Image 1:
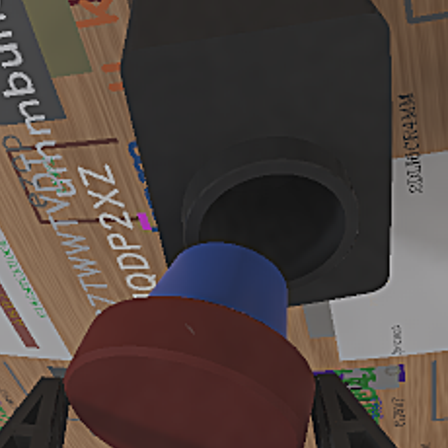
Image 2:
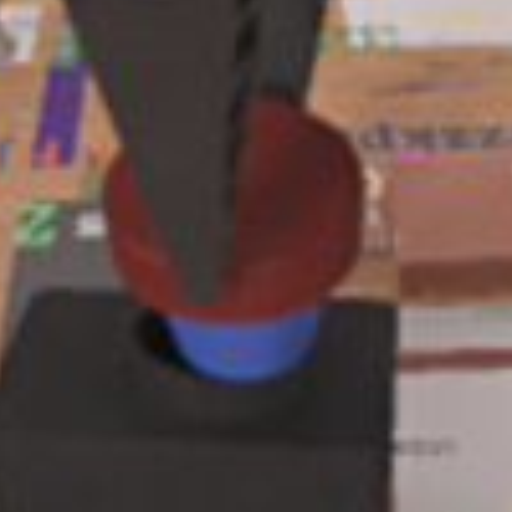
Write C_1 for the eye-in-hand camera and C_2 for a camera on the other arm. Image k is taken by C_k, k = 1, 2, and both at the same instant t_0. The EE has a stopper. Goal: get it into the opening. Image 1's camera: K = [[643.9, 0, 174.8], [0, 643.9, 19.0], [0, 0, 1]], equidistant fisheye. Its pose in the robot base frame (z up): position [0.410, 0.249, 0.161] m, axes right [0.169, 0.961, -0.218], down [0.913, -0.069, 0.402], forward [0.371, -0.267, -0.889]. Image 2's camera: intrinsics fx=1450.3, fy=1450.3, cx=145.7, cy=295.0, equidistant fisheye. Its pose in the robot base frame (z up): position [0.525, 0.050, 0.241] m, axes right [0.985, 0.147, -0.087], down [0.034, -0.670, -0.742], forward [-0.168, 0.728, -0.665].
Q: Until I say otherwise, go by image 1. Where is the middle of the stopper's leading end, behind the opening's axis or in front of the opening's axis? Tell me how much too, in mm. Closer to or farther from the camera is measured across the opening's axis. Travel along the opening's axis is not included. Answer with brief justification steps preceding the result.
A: Image 1: leading end at (228, 285), opening at (273, 233)
Image 2: leading end at (246, 326), opening at (217, 327)
Let g be the gap along the axis, d the offset away from image 1's camera, and s the offset to the right in image 1
s ≈ -9.9 mm
In image 1 it looks 8.6 mm out along the axis: 0.67 g + 0.74 d + 0.04 s = 8.6
In image 2 it looks 0.0 mm out along the axis: 0.86 g - 0.08 d + 0.51 s = 0.0
Solving: g = 6.5 mm, d = 6.3 mm
Answer: behind, 6.3 mm

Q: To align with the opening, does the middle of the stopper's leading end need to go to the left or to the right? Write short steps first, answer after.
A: Leading end at (228, 285), opening at (273, 233)
Gap along the axis ≈ 6.4 mm
Pushed straight in, it lands at (226, 263)
Its miss has a component of 50.2 px to the left
Scale that way ≈ 5.08 px/mm
Offset = 50.2 / 5.08 = 9.9 mm
Answer: right

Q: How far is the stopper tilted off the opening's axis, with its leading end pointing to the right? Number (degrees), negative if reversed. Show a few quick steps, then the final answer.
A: Leading end at (228, 285)
30 mm back along its center line: (184, 411)
If it were straight, that would be at (238, 414)
The difference has a component of 53.7 px to the left
At about 6.25 px/mm, that's 53.7 / 6.25 = 8.6 mm
Its rear end leans asin(8.6 / 30) = 17° that way, so its leading end points to the right
Answer: 17

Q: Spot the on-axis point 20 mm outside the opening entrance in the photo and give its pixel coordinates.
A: (286, 308)

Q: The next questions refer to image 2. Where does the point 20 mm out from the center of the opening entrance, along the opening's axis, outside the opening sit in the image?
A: (213, 225)

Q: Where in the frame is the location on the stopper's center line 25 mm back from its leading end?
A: (235, 216)

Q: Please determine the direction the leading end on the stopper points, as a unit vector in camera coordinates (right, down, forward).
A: [0.11, 0.69, 0.71]

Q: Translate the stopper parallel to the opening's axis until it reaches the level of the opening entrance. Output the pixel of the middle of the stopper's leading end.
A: (247, 359)

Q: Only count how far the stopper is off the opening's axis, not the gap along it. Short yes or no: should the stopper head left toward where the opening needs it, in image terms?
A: Yes

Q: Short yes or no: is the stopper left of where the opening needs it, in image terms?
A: No

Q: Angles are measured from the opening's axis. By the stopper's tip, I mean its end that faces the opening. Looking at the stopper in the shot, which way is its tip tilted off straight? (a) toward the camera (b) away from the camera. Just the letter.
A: b

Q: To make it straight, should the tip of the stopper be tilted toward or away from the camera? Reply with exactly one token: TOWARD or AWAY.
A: TOWARD
